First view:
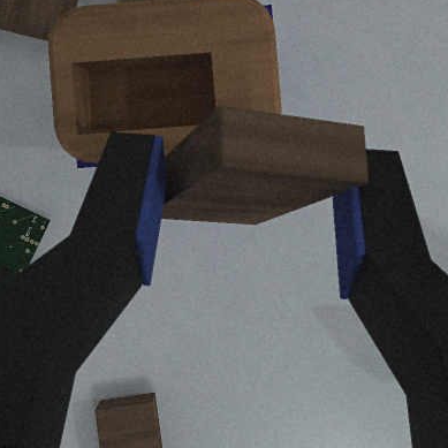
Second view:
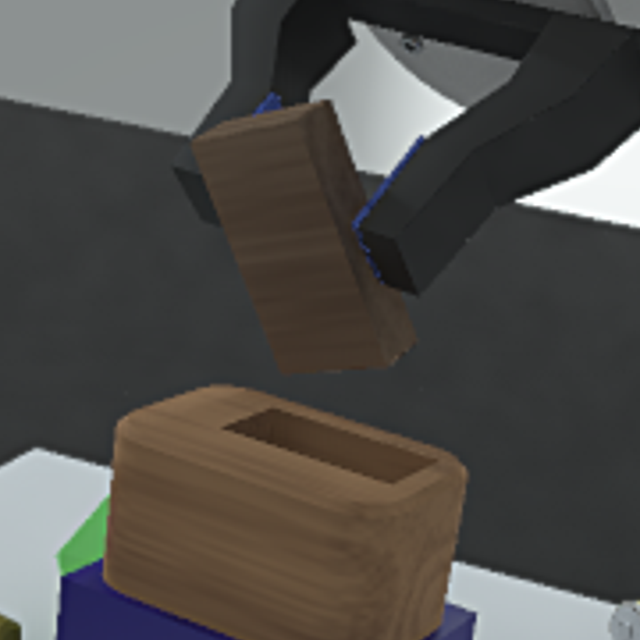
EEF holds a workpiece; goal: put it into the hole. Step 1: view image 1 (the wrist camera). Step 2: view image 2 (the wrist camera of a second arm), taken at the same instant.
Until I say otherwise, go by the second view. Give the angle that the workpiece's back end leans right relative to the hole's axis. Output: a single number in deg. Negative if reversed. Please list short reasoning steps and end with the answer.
Tip at (348, 359)
30 mm back along its center line: (292, 209)
If it were straight, that would be at (372, 199)
The difference has a component of 77.9 px left
At about 5.59 px/mm, that's 77.9 / 5.59 = 13.9 mm
Its back end leans asin(13.9 / 30) = 28° that way, so its tip points right
Answer: -28
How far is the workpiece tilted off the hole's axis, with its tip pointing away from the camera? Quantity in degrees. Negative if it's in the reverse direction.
4
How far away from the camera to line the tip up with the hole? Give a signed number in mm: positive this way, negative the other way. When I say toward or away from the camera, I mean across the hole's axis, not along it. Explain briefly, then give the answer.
Tip at (348, 359), hole at (329, 444)
Gap along the axis ≈ 7.0 mm
Pushed straight in, it lands at (343, 395)
Its miss has a component of 50.1 px away from the camera
Scale that way ≈ 1.74 px/mm
Offset = 50.1 / 1.74 = 28.8 mm
Answer: -28.8
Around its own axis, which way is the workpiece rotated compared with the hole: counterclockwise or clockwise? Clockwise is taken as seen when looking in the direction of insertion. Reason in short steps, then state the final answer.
Across its tip, its midline runs from (299, 363) to (401, 355)
Matched to the hole, that would run from (293, 368) to (407, 351)
So it's rolled about 8° clockwise
Answer: clockwise
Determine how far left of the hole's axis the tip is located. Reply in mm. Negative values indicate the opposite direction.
-1.2
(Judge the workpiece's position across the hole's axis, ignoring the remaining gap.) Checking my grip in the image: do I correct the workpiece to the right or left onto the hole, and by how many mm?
Left, 1.2 mm
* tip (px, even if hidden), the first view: (202, 200)
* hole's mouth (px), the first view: (144, 93)
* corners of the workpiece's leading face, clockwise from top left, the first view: (148, 175), (252, 185), (253, 223), (146, 216)
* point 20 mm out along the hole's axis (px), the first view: (131, 87)
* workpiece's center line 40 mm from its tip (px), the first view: (278, 155)
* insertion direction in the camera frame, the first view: [-0.02, 0.02, 1.00]
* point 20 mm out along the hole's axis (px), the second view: (346, 331)
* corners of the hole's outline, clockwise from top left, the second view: (219, 427), (273, 407), (440, 460), (392, 485)
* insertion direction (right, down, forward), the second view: [-0.13, 0.92, 0.36]
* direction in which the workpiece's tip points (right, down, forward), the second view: [0.34, 0.86, 0.37]
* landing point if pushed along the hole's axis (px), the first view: (203, 196)
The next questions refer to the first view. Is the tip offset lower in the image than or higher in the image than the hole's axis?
lower
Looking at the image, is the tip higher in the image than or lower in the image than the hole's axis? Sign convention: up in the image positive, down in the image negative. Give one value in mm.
-24.9
